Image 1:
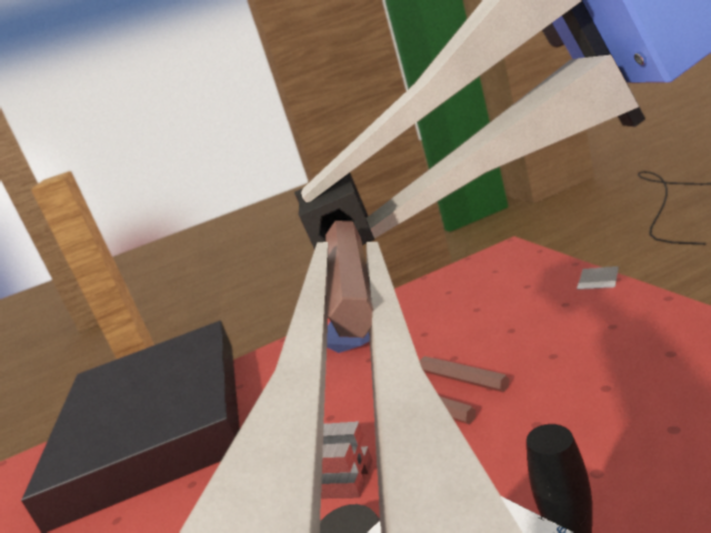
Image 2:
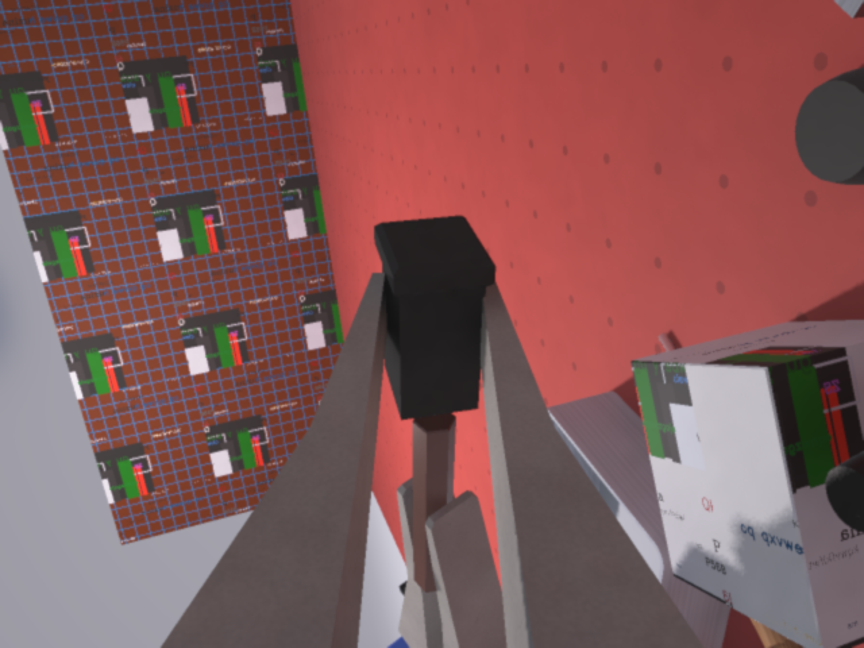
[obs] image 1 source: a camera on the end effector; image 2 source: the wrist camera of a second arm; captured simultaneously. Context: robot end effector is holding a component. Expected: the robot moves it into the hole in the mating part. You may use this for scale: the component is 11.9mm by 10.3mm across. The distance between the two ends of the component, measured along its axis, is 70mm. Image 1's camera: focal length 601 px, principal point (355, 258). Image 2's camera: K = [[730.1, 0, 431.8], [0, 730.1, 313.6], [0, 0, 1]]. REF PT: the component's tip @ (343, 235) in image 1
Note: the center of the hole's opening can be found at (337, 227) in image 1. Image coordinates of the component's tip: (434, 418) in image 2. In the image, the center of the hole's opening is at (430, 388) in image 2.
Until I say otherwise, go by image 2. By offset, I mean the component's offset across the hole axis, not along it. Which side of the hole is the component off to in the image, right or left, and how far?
Right, 1.3 mm

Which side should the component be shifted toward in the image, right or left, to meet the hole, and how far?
Left, 1.3 mm

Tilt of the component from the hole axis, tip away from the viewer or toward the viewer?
toward

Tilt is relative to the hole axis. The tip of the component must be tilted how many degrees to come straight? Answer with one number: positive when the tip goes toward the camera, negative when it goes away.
-2.3°

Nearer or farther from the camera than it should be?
nearer

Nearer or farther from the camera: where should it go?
farther
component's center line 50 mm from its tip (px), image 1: (349, 287)
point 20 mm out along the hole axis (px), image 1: (340, 242)
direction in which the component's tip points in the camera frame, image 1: [-0.05, -0.31, 0.95]
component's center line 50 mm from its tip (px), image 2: (432, 538)
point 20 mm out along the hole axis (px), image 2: (429, 445)
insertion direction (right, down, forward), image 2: [0.01, -0.84, -0.55]
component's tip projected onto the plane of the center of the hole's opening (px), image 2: (434, 391)
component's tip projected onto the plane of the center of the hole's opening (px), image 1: (341, 229)

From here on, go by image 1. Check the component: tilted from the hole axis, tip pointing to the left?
no
